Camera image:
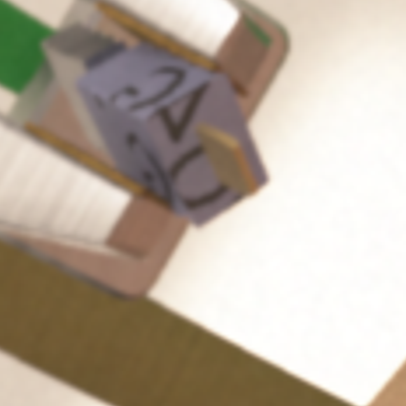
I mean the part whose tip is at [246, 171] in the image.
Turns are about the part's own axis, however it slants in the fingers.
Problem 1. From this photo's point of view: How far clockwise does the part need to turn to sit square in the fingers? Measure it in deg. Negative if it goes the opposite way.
-31
